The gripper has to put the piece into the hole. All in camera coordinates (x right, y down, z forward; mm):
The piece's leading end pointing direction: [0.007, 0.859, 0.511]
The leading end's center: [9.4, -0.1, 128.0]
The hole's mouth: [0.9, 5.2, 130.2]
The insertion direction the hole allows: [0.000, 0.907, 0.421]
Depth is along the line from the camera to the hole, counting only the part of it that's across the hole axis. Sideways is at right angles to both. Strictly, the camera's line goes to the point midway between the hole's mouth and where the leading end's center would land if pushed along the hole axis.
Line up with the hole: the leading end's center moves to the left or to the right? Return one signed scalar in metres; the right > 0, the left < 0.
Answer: -0.008
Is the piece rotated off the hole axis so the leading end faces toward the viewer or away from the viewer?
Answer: Away
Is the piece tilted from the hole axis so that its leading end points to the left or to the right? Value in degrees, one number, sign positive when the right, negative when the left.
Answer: 0
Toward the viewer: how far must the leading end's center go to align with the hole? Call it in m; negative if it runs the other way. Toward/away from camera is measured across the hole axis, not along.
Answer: 0.001
